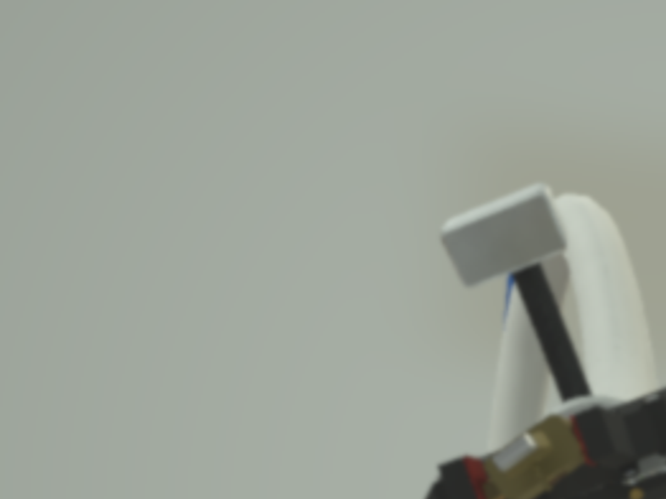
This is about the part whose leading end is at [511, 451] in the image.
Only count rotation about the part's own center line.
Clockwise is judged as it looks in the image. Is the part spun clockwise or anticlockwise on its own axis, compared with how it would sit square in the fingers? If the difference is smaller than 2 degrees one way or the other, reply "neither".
anticlockwise
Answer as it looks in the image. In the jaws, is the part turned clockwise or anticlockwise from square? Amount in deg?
14.9 degrees anticlockwise
